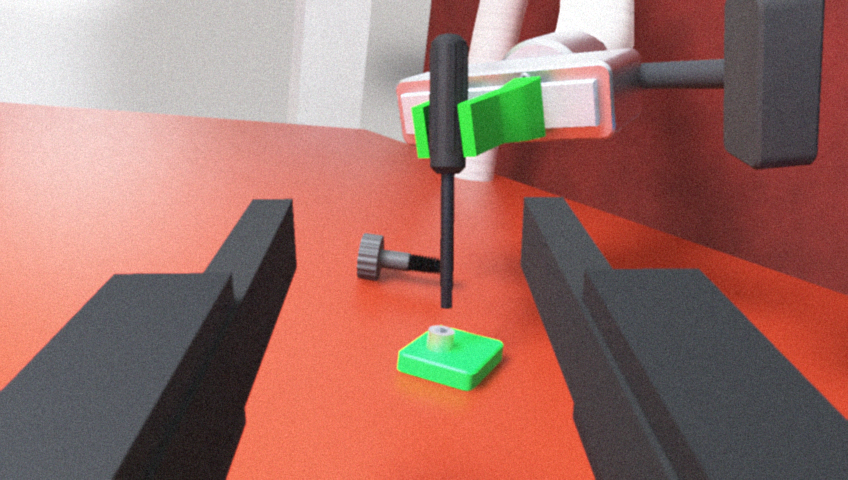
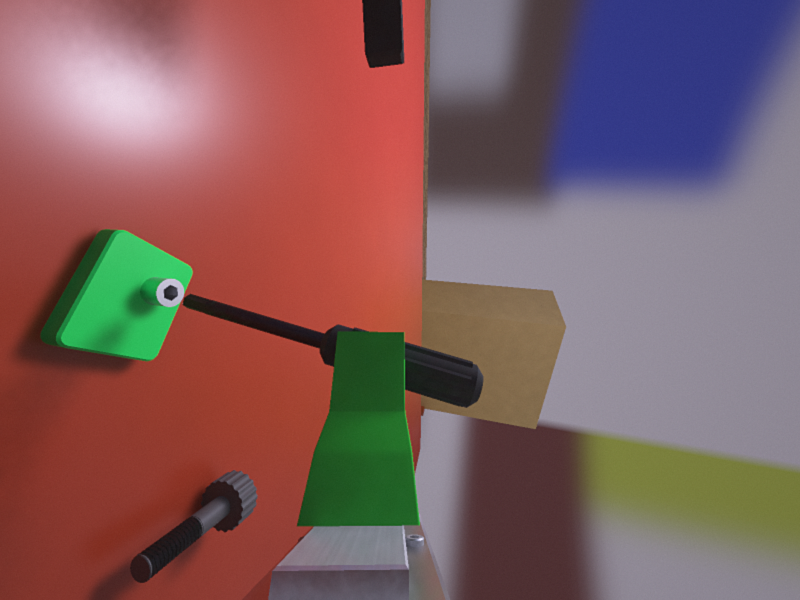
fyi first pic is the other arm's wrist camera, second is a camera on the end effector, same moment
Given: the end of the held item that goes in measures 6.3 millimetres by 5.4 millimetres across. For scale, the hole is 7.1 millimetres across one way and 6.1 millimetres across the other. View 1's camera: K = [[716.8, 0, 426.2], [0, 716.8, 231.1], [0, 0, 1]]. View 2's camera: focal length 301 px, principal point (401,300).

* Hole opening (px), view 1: (441,330)
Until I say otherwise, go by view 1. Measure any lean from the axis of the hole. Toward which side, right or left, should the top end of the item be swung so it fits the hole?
right
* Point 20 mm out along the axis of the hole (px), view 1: (447,288)
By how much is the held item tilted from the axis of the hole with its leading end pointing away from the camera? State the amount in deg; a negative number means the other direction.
-10
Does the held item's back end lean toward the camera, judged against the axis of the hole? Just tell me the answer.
No
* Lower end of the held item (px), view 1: (446,308)
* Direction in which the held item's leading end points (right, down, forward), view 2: [-0.96, -0.27, 0.10]
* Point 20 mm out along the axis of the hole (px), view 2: (209,297)
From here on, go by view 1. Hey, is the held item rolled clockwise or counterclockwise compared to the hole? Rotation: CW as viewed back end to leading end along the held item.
Clockwise
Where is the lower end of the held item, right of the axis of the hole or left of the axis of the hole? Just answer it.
Right
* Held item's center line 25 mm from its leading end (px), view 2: (242,317)
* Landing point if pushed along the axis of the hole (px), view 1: (443,328)
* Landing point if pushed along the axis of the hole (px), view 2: (168,298)
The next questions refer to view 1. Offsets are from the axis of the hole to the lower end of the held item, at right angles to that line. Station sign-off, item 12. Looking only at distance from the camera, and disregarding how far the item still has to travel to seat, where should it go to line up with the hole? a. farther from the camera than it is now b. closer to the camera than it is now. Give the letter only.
b
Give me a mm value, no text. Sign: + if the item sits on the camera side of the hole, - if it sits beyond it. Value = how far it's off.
-2.3
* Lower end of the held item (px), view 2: (188,300)
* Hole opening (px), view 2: (170,292)
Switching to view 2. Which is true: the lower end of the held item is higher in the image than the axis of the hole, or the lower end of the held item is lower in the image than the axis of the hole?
Lower
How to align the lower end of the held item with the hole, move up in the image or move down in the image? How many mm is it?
2.4 mm up
